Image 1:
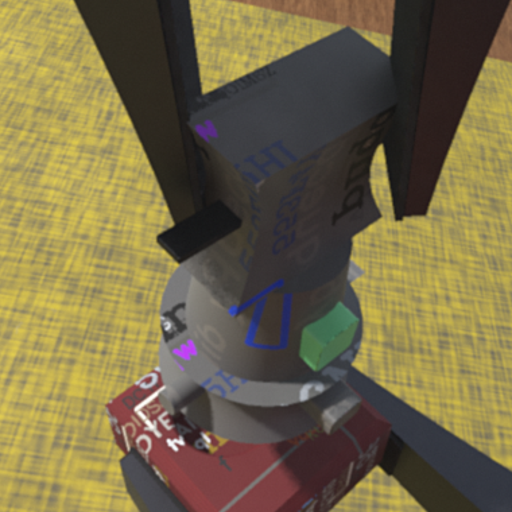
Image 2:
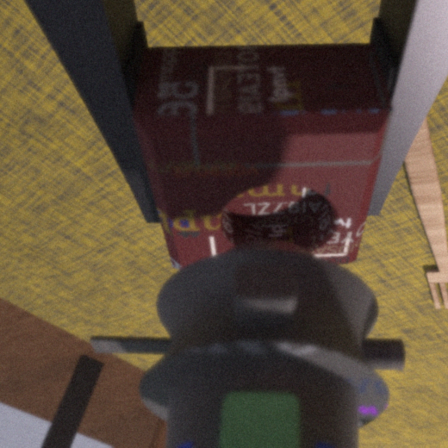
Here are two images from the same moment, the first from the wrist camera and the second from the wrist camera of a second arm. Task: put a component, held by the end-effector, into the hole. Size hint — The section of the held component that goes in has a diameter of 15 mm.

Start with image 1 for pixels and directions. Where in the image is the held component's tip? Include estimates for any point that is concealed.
[250, 376]
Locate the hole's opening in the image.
[225, 402]
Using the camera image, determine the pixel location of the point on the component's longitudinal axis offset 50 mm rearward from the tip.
[301, 124]
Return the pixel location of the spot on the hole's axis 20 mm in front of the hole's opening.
[222, 333]
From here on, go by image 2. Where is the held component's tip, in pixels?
[268, 275]
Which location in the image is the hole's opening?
[277, 225]
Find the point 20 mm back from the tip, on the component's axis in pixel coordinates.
[262, 434]
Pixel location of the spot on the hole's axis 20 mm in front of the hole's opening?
[287, 354]
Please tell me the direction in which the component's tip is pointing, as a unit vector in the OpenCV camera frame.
[0.02, -0.74, 0.67]
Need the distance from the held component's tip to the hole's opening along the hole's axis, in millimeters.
10.8 mm
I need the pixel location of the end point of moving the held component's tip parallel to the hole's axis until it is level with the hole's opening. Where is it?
[265, 210]
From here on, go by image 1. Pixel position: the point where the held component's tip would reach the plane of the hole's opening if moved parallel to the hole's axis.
[250, 410]
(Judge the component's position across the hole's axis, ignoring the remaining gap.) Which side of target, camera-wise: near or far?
Near.
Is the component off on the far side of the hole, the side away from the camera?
No
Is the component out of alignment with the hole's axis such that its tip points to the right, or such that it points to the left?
left
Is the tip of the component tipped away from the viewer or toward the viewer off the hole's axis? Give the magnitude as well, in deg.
toward, 0.1 degrees
